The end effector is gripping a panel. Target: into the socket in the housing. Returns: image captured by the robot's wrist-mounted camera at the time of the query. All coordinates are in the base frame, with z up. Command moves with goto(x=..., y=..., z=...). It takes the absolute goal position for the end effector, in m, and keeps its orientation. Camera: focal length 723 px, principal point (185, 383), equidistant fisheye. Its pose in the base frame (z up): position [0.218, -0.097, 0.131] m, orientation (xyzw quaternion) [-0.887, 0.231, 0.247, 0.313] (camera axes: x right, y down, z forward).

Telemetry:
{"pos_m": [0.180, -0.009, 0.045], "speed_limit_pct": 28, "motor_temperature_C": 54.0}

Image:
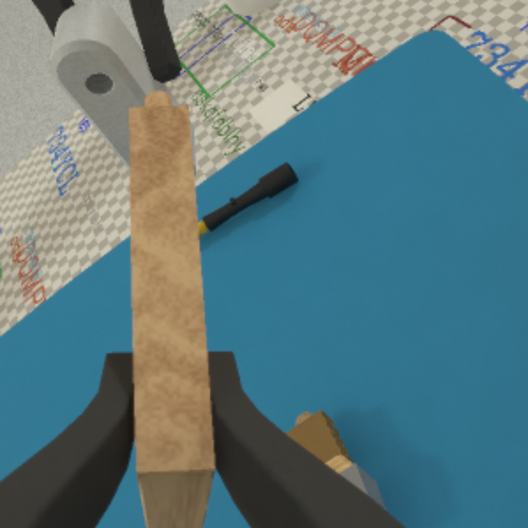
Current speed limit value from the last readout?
28%
